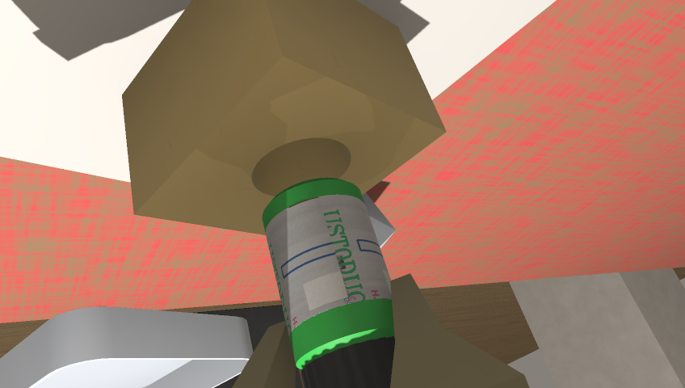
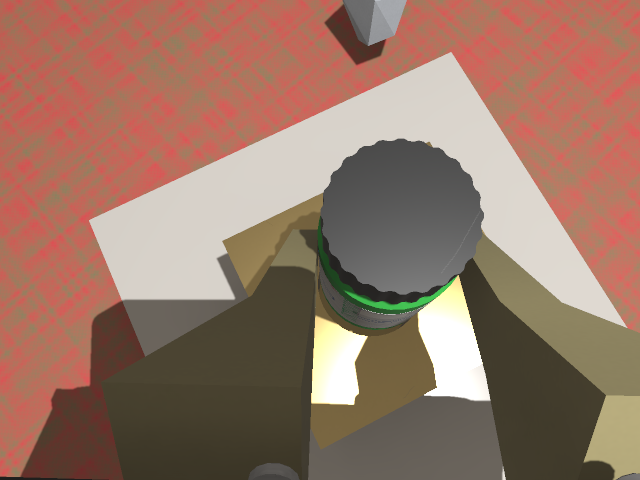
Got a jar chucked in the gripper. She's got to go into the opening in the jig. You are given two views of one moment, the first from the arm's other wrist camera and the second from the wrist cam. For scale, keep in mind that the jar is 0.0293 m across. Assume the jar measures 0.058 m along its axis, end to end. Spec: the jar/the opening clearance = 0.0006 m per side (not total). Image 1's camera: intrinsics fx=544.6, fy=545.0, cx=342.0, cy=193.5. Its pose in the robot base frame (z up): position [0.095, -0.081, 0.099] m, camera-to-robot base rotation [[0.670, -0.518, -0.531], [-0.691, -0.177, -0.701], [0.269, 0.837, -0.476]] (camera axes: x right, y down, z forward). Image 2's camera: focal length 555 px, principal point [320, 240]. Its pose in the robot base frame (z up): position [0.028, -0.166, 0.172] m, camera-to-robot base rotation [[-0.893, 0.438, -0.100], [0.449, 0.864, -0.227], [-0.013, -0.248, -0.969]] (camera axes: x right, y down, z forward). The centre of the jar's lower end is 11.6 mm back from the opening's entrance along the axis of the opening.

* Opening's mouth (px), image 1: [302, 169]
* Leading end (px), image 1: [311, 202]
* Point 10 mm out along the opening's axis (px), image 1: [310, 197]
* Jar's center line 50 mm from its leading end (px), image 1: [360, 374]
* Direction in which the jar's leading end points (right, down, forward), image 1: [-0.27, -0.84, 0.48]
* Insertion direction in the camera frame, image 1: [-0.27, -0.84, 0.48]
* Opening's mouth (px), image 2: [370, 283]
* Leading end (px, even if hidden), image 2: [374, 276]
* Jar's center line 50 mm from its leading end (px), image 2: [396, 225]
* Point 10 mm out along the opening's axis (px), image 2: [372, 277]
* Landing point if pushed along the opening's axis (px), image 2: [370, 283]
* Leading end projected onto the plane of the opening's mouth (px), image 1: [301, 169]
